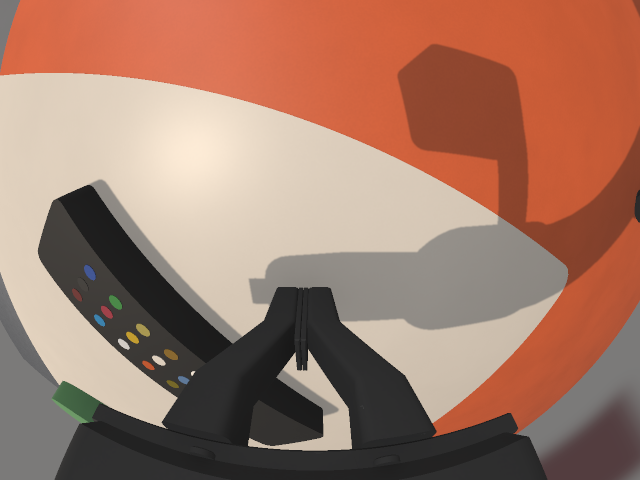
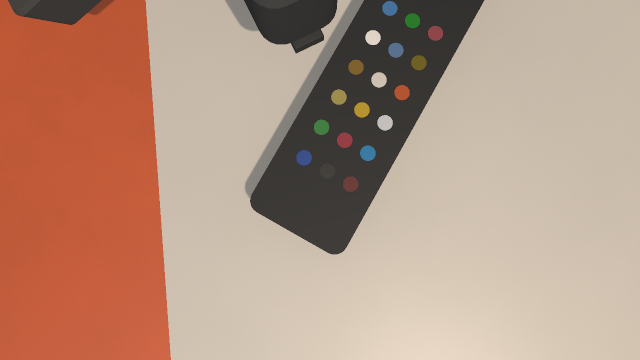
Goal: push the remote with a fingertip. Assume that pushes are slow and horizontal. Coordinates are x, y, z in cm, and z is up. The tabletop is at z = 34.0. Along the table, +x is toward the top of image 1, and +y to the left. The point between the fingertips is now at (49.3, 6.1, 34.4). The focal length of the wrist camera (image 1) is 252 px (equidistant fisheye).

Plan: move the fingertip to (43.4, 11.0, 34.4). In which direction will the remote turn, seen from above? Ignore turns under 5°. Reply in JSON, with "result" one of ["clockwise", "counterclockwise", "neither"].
{"result": "clockwise"}

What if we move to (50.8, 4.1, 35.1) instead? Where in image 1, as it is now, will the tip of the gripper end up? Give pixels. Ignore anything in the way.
(363, 278)
